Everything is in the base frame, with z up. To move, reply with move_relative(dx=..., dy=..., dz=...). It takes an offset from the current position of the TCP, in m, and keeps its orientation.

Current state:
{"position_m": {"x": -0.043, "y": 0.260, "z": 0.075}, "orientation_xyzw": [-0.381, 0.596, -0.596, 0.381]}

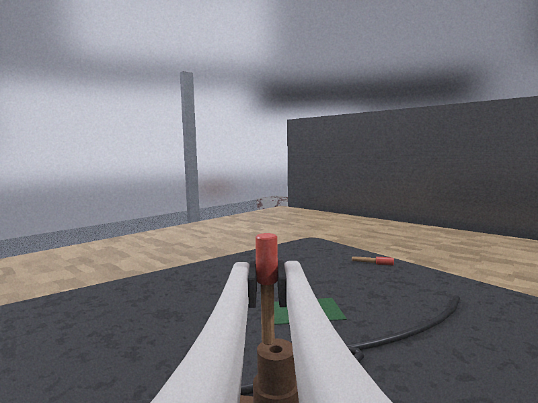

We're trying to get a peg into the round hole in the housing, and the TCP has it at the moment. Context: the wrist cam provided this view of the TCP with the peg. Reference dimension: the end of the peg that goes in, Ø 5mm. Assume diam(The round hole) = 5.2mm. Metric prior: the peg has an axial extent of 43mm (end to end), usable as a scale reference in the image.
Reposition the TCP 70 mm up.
move_relative(dx=0.000, dy=0.000, dz=0.070)
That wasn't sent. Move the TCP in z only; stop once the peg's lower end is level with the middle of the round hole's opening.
move_relative(dx=0.000, dy=0.000, dz=-0.005)
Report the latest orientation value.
[-0.381, 0.596, -0.596, 0.381]
